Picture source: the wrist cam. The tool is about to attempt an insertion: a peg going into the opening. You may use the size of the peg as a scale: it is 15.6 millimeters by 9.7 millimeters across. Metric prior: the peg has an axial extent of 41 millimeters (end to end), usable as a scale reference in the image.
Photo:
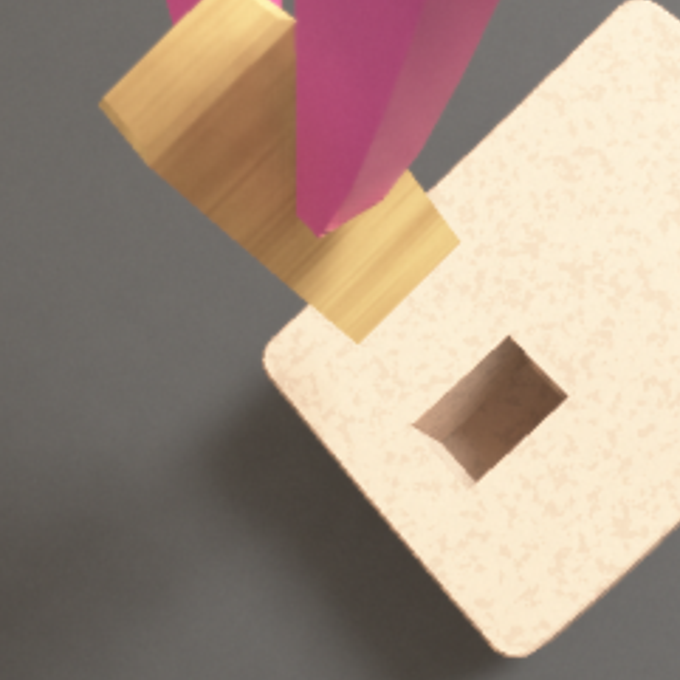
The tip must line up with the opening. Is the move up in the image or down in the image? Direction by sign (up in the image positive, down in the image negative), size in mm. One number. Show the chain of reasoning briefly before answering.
Tip at [385, 270], opening at [488, 411]
Gap along the axis ≈ 26.9 mm
Pushed straight in, it lands at [441, 329]
Its miss has a component of 87.0 px up in the image
Scale that way ≈ 7.26 px/mm
Offset = 87.0 / 7.26 = 12.0 mm
Answer: -12.0
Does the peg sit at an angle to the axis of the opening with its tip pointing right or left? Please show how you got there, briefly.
Tip at [385, 270]
30 mm back along its center line: [255, 131]
If it were straight, that would be at [283, 161]
The difference has a component of 30.5 px left
At about 11.0 px/mm, that's 30.5 / 11.0 = 2.8 mm
Its rear end leans asin(2.8 / 30) = 5° that way, so its tip points right
Answer: right
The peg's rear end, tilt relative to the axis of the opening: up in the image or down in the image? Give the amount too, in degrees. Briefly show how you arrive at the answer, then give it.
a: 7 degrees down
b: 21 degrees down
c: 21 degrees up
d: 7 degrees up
Tip at [385, 270]
30 mm back along its center line: [255, 131]
If it were straight, that would be at [283, 161]
The difference has a component of 37.2 px up in the image
At about 10.51 px/mm, that's 37.2 / 10.51 = 3.5 mm
Its rear end leans asin(3.5 / 30) = 7° that way, so its tip points down in the image
Answer: d
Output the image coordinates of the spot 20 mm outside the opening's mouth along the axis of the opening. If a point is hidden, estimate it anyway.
[456, 382]
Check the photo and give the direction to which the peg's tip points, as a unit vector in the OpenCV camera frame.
[0.46, 0.47, 0.76]
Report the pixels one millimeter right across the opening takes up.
7.5
